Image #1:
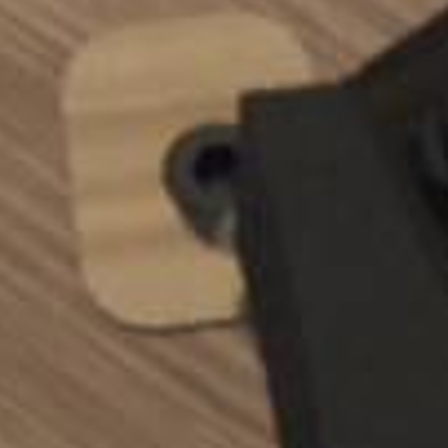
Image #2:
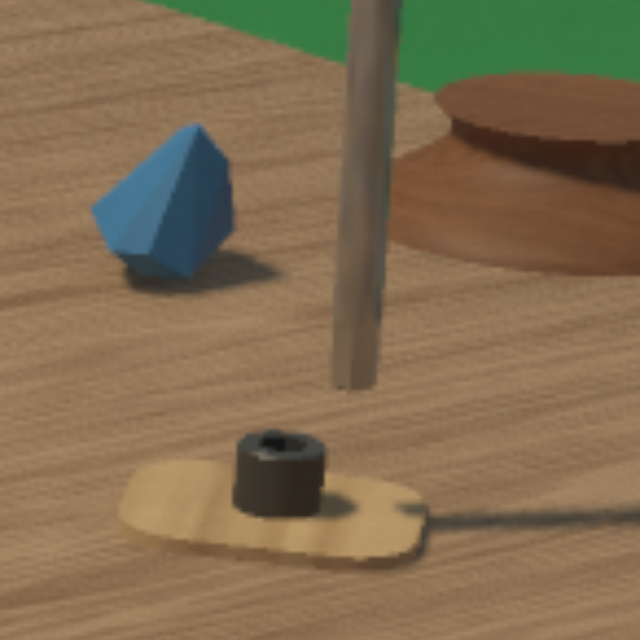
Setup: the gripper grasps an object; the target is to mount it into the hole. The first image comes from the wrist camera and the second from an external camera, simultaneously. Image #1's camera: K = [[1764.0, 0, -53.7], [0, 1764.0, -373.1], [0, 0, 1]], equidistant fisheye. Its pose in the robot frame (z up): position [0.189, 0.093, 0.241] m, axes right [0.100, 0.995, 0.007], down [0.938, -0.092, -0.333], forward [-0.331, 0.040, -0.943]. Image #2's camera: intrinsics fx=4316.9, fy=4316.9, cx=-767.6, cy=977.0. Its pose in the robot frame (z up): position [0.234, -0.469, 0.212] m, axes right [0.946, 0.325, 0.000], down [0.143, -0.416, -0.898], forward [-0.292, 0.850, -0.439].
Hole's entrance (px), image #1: [217, 168]
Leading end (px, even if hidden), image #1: [240, 233]
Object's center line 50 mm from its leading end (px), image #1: [323, 206]
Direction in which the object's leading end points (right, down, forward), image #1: [0.00, 0.38, 0.92]
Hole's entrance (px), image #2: [282, 443]
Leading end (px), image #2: [353, 386]
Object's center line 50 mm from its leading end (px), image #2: [374, 30]
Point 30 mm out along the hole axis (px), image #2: [305, 237]
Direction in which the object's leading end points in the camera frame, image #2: [0.05, 0.90, 0.42]
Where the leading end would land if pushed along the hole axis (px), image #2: [345, 449]
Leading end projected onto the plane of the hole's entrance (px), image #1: [228, 233]
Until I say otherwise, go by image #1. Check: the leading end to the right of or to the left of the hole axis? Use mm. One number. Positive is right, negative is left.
1.2
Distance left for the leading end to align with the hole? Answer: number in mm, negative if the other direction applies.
1.2
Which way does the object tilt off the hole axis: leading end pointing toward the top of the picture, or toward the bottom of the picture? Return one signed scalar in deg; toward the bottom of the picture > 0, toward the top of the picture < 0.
3
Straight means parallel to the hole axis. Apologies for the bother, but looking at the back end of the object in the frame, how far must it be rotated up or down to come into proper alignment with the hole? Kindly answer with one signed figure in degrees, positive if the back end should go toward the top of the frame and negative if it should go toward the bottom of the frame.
-3°
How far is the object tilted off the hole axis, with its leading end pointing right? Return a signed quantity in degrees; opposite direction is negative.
0
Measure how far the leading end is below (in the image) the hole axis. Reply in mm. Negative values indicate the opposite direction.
8.6
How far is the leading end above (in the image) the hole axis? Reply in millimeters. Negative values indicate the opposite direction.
-8.6
